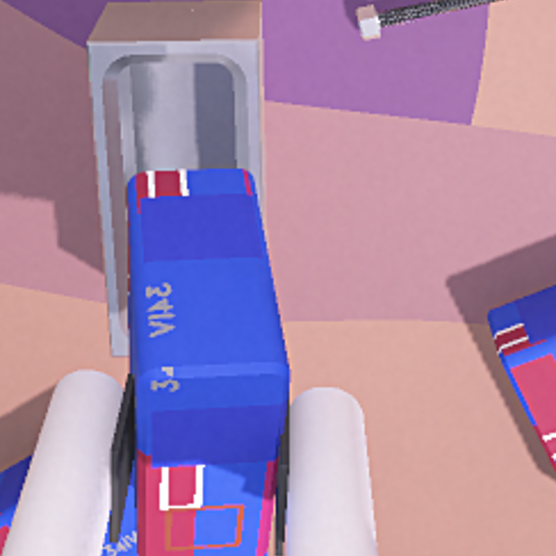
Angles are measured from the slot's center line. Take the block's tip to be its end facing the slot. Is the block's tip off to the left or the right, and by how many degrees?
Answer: The left, 12°
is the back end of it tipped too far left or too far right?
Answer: right
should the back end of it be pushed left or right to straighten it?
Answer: left
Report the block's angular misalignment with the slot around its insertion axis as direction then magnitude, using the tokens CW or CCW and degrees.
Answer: CW 4
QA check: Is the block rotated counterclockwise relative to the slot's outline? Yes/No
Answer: No
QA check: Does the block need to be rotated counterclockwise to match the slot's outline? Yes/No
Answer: Yes
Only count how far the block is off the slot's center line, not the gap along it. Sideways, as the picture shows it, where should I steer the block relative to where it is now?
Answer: Further left
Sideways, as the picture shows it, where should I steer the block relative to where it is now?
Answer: Further left
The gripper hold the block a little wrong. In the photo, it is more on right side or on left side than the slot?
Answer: Right side
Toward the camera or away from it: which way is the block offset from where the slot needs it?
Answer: Away
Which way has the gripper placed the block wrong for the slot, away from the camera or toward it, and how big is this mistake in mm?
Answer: Away from the camera, 2.1 mm.
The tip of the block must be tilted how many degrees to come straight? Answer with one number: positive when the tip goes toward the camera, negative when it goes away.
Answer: -17°
